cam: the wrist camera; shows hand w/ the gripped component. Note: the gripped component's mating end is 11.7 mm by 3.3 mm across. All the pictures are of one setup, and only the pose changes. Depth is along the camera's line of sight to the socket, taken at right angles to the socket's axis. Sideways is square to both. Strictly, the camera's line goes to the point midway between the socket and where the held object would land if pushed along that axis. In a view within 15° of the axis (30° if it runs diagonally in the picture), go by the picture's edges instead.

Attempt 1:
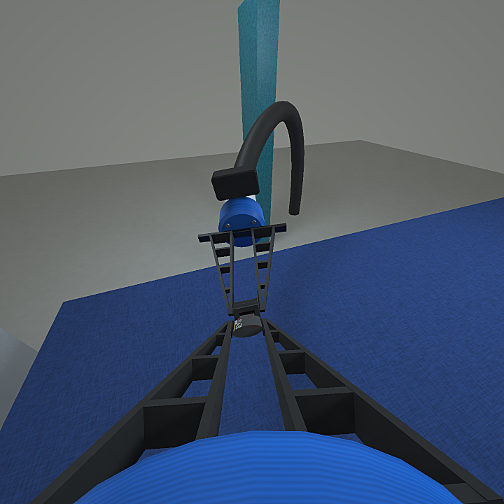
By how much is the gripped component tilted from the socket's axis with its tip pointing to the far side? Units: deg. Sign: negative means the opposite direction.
0
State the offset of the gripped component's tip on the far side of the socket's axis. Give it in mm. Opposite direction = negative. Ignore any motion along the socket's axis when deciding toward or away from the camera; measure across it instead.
+0.3
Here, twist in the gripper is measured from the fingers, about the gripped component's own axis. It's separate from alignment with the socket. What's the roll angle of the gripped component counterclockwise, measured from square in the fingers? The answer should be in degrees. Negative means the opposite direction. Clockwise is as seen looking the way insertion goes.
+8
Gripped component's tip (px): [247, 316]
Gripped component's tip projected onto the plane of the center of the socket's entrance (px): [247, 314]
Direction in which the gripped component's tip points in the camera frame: [-0.03, 0.03, 1.00]
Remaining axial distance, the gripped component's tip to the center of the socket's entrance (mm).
Unclear at this size: roughly 0 to 15 mm. A closer look would settle it.

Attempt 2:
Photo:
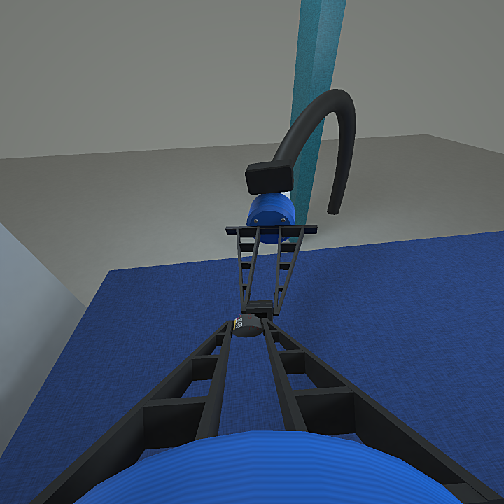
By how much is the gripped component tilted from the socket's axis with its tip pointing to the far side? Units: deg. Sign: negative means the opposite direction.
+4
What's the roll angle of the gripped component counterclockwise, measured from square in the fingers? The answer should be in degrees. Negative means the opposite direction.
0
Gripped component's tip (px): [247, 316]
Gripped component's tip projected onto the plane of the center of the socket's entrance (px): [247, 315]
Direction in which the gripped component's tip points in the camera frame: [-0.04, 0.01, 1.00]
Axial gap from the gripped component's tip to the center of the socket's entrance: 2.8 mm

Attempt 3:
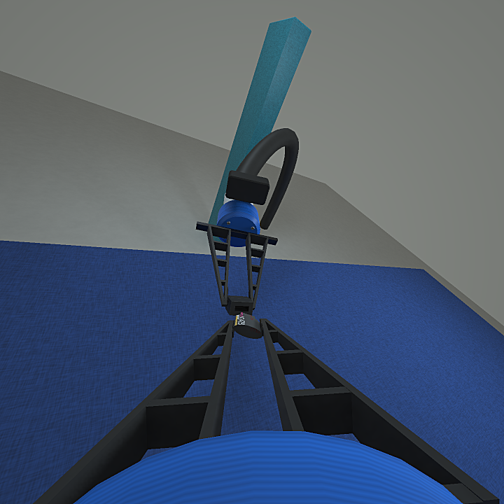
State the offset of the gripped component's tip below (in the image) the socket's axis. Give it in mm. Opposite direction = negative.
-1.1
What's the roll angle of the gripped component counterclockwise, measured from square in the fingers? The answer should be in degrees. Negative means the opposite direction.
-20
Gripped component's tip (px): [247, 316]
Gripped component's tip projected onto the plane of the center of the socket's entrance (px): [240, 307]
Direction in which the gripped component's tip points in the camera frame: [-0.04, 0.01, 1.00]
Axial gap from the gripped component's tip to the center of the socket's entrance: 24.5 mm

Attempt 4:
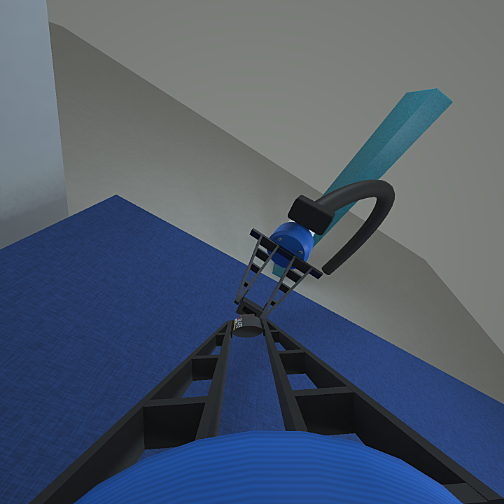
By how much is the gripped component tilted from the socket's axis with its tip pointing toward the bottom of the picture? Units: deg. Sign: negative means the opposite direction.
-5
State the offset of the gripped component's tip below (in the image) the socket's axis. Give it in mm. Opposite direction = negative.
-0.9
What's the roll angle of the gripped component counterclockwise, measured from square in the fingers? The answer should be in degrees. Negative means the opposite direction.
0
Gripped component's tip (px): [247, 316]
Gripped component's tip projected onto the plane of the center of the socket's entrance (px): [247, 311]
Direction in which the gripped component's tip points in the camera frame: [-0.04, 0.01, 1.00]
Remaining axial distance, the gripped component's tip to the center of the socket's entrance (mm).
Unclear from nearly end-on: roughly 13 to 33 mm. A look from the side would settle it.

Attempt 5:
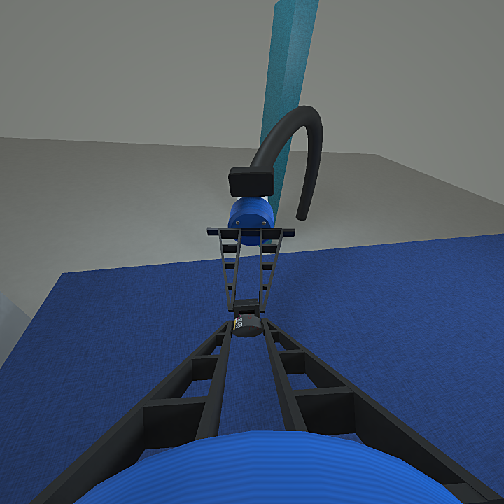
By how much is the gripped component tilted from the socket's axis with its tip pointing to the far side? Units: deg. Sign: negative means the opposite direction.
0
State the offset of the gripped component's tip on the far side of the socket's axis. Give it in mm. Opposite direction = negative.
0.0
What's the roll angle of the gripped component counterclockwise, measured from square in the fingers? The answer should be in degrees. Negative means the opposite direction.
0
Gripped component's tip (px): [247, 316]
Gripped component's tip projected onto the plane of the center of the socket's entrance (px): [246, 313]
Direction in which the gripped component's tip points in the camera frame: [-0.04, 0.01, 1.00]
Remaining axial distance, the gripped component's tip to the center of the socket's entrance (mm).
Unclear at this size: roughly 1 to 19 mm. A closer look would settle it.

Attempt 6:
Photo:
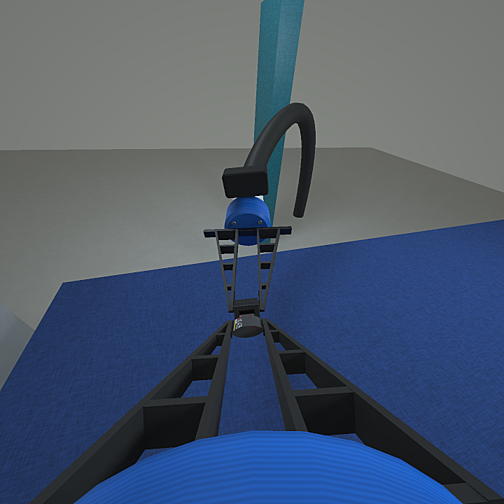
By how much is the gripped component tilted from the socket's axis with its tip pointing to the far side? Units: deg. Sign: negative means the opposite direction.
0
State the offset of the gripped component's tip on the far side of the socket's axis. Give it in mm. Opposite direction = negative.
0.0
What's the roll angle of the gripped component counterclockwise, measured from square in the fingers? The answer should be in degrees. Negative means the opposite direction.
+3
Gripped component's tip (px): [247, 316]
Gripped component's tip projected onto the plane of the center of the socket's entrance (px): [246, 312]
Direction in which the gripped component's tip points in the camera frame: [-0.04, 0.01, 1.00]
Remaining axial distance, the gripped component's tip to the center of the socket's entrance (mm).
Unclear at this size: roughly 1 to 20 mm. A closer look would settle it.
